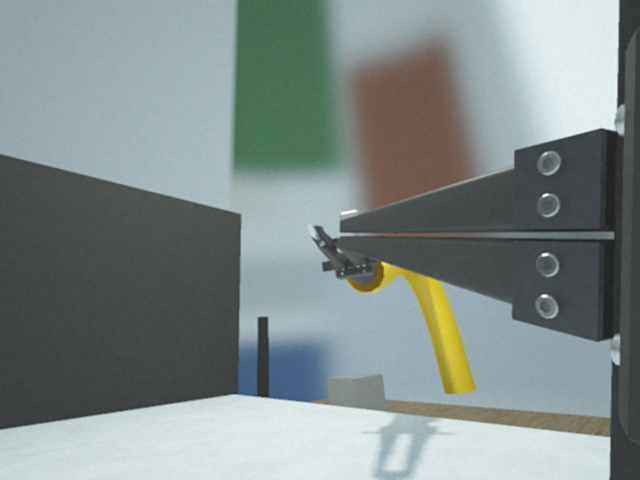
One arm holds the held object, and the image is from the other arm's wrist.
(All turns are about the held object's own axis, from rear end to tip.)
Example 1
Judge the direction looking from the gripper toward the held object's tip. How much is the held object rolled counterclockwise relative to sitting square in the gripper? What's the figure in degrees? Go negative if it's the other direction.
-16.7
